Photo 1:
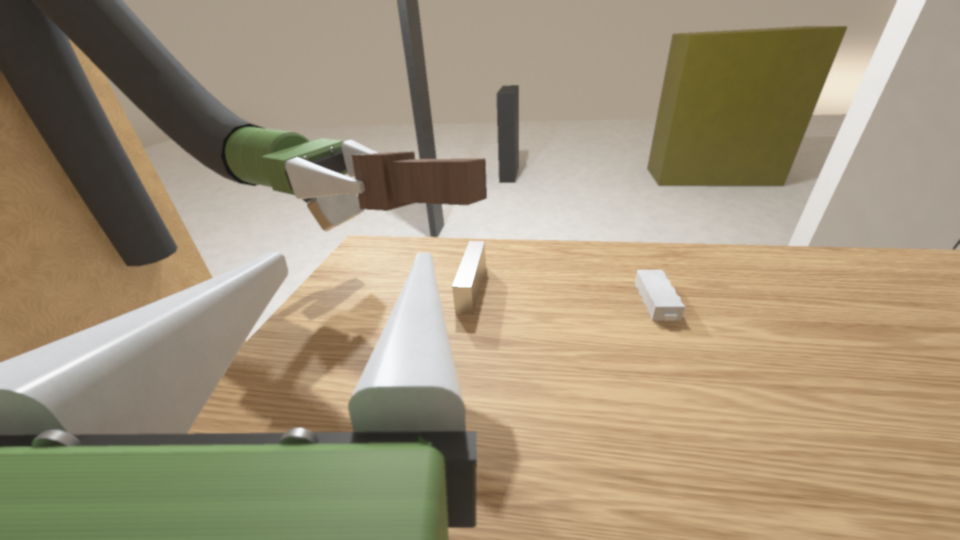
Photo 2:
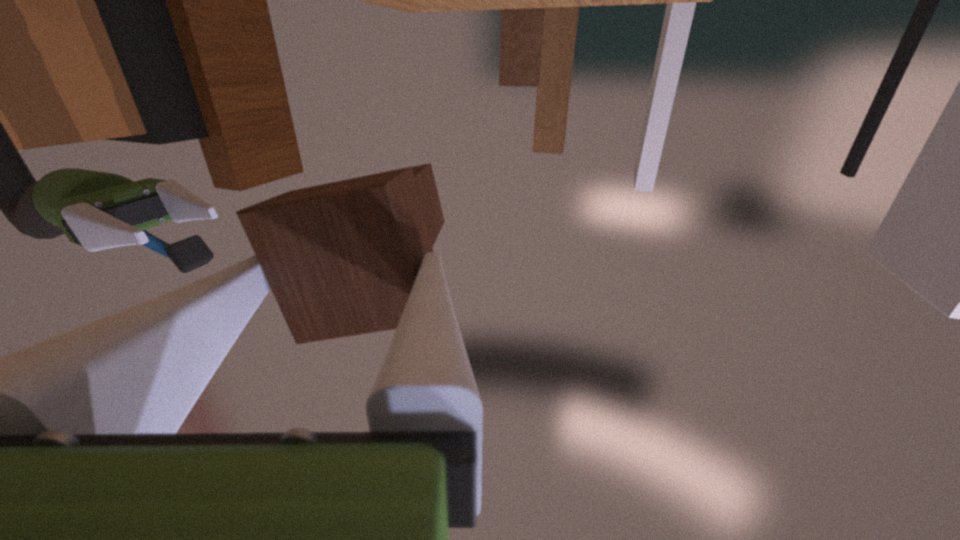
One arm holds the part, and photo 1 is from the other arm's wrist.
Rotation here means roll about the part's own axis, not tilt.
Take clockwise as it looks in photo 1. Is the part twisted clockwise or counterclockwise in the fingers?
Clockwise
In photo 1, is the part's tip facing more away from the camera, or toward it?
Toward
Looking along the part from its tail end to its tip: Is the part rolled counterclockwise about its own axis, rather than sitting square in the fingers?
Yes
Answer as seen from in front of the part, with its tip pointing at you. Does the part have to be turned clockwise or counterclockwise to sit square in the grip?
Counterclockwise
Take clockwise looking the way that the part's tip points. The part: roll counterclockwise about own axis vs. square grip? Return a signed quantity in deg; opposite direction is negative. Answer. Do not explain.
12
